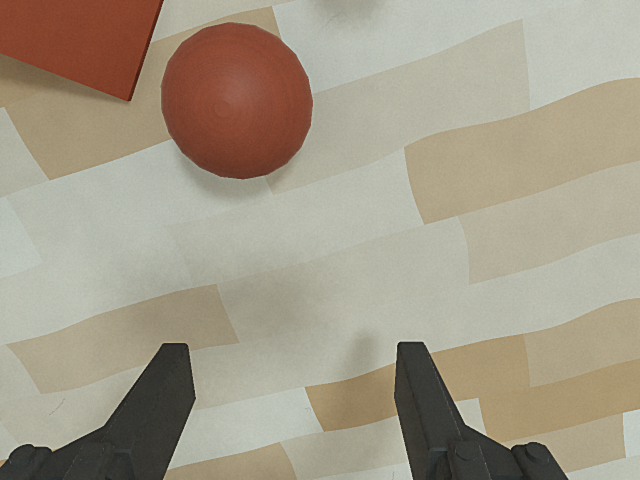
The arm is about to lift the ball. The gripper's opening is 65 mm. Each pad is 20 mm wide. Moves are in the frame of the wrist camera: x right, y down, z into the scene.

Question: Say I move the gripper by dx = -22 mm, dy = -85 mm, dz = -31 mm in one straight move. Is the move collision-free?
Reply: Yes.

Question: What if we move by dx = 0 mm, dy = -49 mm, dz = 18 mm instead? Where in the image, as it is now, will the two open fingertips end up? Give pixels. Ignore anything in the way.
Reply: [208, 220] and [386, 219]

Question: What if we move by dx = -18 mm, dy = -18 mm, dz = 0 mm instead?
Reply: [136, 316] and [338, 315]
